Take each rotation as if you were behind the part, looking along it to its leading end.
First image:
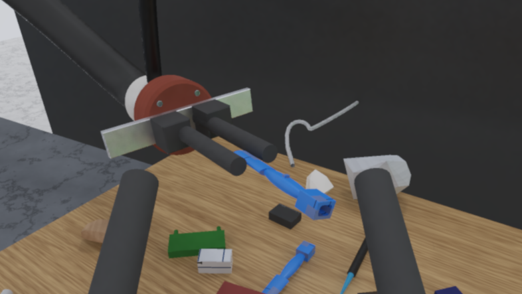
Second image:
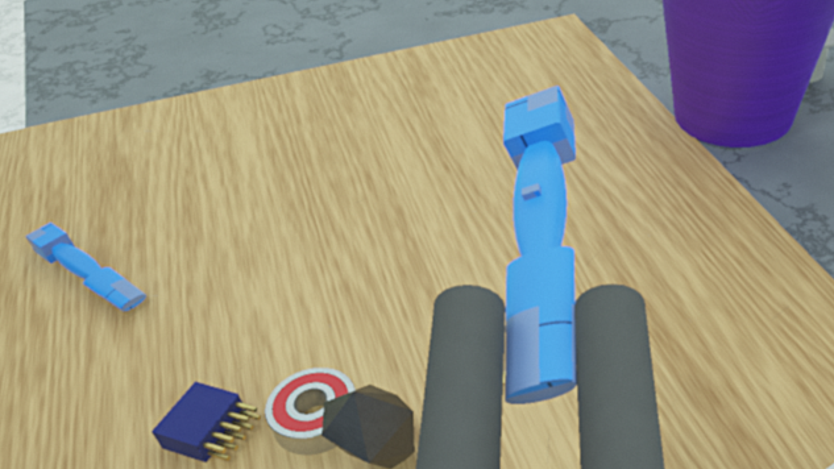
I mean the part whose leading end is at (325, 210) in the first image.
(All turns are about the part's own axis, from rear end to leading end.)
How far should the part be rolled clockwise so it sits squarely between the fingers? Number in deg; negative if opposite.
22
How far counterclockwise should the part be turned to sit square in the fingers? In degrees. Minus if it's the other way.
-22
